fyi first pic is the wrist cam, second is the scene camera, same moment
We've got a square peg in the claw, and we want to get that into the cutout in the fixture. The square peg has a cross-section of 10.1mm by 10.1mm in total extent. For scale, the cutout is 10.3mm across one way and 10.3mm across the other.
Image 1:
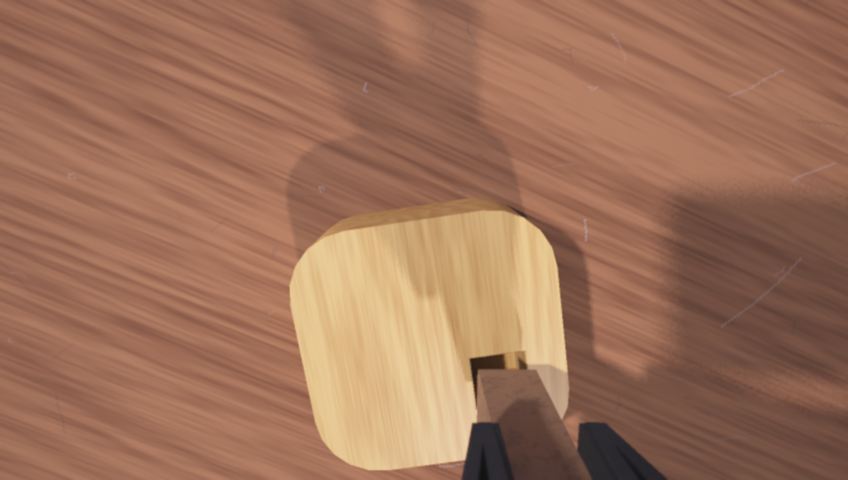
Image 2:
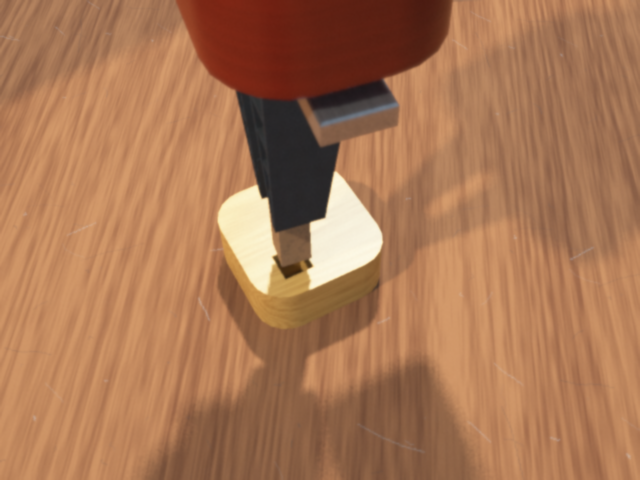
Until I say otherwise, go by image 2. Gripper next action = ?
Turn the square peg 9° counterclockwise, as seen from its back end. Then push it straight in.
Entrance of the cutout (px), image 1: (500, 380)
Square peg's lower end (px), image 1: (506, 396)
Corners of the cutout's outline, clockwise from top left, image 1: (469, 358), (525, 351), (530, 401), (476, 409)
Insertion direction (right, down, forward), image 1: [0.00, -0.20, 0.98]
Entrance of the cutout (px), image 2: (292, 261)
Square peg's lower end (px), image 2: (292, 250)
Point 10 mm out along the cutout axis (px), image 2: (291, 243)
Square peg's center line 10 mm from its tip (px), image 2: (290, 231)
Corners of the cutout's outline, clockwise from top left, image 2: (271, 256), (299, 244), (313, 266), (285, 279)
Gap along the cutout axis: 6.1 mm
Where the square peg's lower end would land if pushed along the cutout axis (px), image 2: (292, 261)
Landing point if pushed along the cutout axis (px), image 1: (500, 380)
